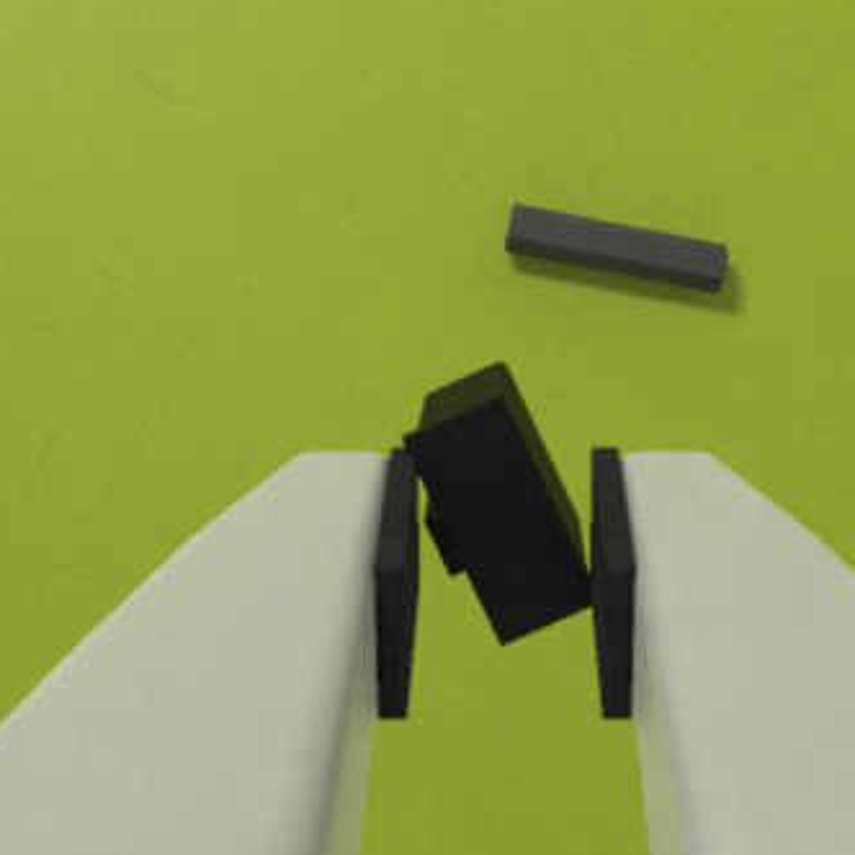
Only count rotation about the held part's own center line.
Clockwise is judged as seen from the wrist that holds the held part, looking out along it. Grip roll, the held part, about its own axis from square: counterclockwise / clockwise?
Counterclockwise

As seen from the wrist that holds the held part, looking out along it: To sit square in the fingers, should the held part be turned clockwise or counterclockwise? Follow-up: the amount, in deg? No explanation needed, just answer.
Clockwise, 25°

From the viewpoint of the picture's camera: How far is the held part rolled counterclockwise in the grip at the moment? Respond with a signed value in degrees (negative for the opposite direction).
25
